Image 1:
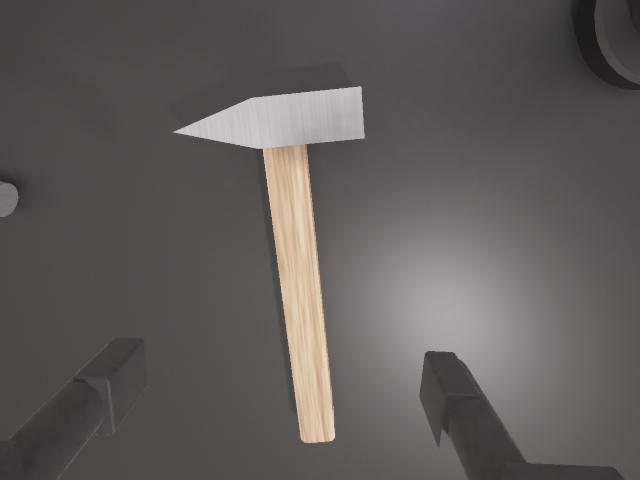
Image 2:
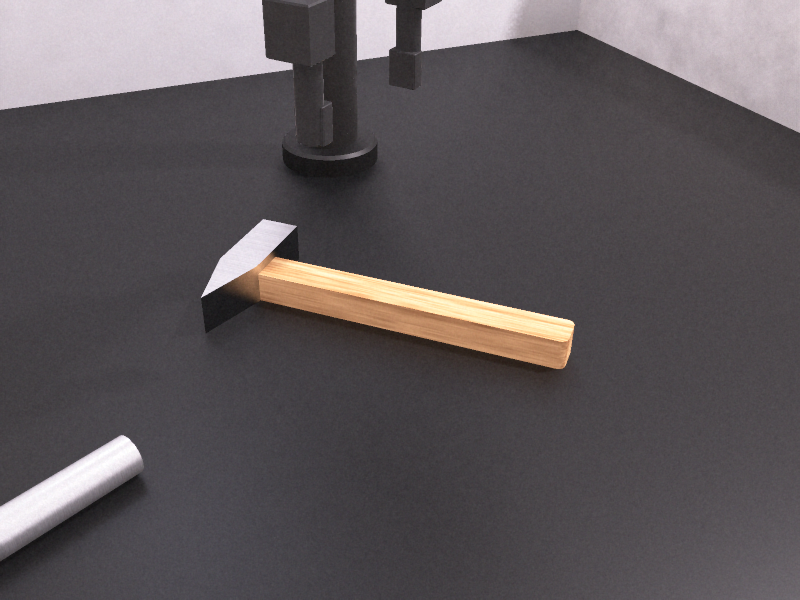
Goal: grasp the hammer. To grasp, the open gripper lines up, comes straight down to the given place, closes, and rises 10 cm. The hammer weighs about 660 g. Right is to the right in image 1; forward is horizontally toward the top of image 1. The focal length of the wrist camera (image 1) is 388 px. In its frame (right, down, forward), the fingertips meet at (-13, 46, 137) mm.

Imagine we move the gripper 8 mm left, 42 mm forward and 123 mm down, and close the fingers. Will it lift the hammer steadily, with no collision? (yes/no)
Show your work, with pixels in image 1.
Open fingertips: (212, 194) and (366, 201)
Their height above the table: 25 mm
Way in: clear.
Between the pads: nothing. They close 4 mm short of it.
Answer: no
